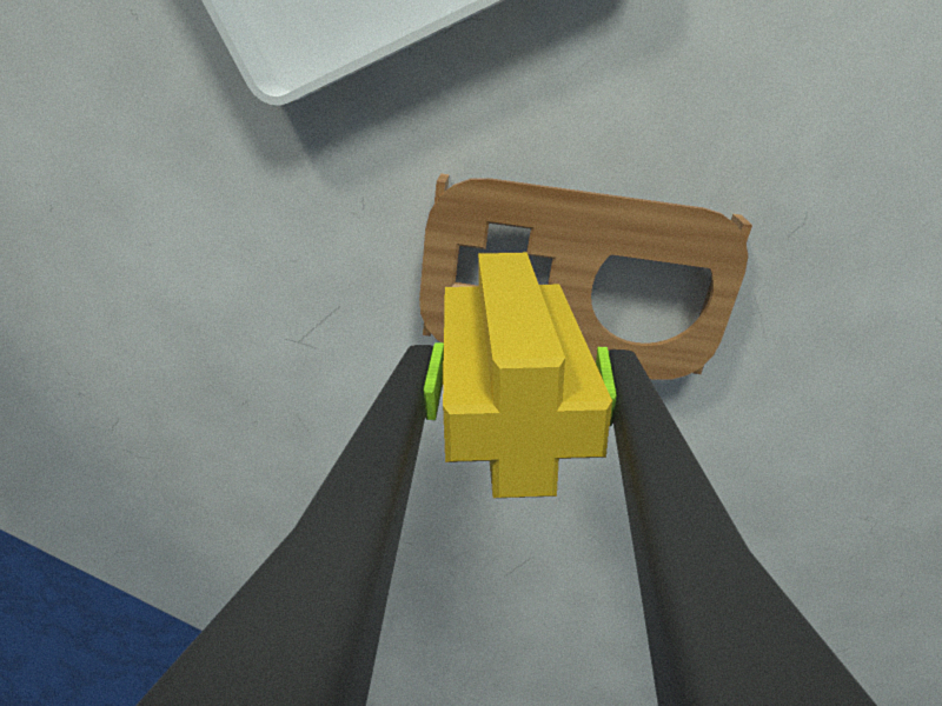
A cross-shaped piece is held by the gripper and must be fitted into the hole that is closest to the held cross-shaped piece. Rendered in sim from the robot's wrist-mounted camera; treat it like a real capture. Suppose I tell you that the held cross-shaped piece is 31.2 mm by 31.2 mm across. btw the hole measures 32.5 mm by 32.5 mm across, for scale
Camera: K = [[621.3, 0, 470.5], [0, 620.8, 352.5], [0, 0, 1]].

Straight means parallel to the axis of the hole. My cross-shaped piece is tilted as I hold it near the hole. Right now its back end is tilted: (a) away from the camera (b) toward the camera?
b

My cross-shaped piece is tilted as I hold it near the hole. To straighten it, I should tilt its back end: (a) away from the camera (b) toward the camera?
a

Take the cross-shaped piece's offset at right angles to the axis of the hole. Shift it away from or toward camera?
Away

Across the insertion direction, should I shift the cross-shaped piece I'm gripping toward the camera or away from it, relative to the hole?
I should shift it away from the camera.

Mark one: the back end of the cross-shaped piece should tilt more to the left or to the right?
left

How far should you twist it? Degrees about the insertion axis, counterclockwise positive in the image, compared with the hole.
-8

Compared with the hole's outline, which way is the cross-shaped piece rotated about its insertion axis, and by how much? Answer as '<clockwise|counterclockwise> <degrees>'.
counterclockwise 8
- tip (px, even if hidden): (501, 305)
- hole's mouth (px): (503, 272)
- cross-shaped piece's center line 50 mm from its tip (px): (520, 398)
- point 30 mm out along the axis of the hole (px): (499, 308)
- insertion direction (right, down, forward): [0.08, -0.47, 0.88]
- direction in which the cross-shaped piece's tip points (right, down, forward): [-0.03, -0.45, 0.89]
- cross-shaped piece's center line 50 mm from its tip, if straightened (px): (492, 404)
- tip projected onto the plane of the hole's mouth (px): (506, 252)
